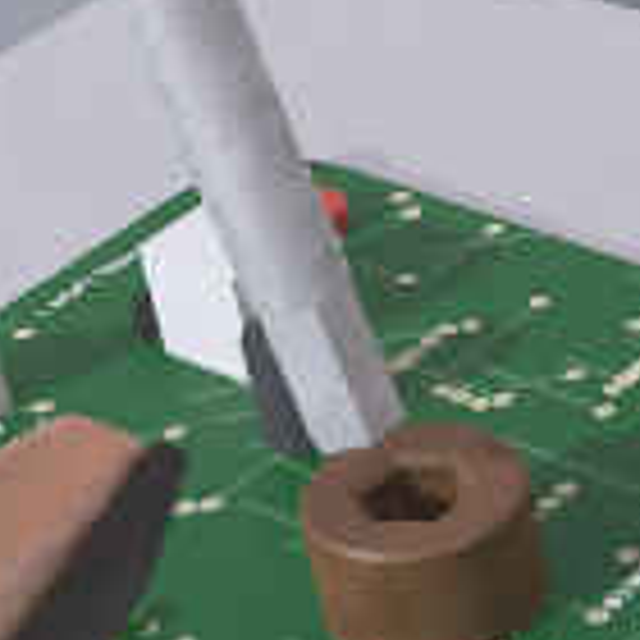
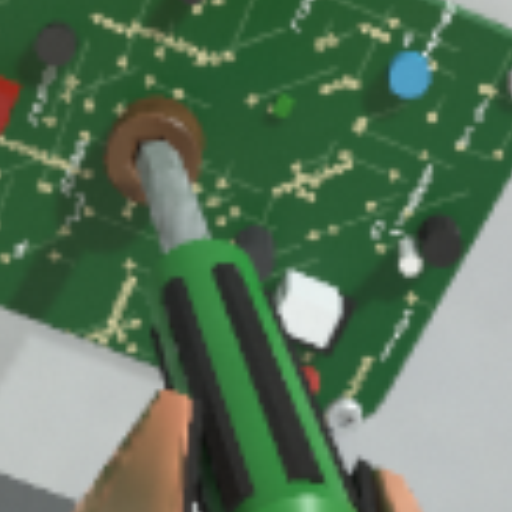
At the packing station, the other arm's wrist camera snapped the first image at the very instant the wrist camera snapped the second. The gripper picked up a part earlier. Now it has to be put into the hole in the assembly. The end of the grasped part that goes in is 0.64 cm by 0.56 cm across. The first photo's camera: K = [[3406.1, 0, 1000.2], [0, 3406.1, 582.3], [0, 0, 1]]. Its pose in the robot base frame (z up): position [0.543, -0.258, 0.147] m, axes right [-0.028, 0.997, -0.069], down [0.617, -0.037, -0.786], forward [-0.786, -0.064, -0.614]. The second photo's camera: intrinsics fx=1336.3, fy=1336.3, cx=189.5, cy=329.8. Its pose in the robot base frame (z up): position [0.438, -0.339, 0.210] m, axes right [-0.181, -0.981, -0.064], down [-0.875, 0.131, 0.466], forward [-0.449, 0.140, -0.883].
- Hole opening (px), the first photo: (413, 486)
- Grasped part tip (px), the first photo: (361, 433)
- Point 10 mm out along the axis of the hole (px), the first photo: (385, 355)
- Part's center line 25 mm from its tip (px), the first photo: (204, 61)
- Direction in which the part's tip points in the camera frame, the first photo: [0.27, 0.84, 0.47]
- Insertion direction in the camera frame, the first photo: [0.07, 0.79, 0.61]
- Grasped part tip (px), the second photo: (156, 157)
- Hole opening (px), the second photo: (152, 161)
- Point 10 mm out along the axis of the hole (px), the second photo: (146, 186)
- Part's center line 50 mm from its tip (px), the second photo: (223, 350)
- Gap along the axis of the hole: 6 mm
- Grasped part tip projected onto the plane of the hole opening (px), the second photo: (160, 143)
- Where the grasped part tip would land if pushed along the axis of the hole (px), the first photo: (379, 512)

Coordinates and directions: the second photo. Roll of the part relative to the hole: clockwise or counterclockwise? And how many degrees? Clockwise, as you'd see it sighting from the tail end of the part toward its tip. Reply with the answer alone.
Counterclockwise, 1°

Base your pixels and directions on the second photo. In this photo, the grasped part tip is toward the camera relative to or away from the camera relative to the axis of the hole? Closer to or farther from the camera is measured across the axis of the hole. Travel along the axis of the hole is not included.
Toward

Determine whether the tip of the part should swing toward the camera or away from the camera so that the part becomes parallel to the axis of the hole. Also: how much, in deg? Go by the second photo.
Away, 2°

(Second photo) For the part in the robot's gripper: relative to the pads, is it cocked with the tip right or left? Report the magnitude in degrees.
Left, 15°

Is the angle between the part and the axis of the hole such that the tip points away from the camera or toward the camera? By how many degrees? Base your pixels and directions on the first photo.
Toward, 11°

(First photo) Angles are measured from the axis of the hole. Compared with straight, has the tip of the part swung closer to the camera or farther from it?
closer
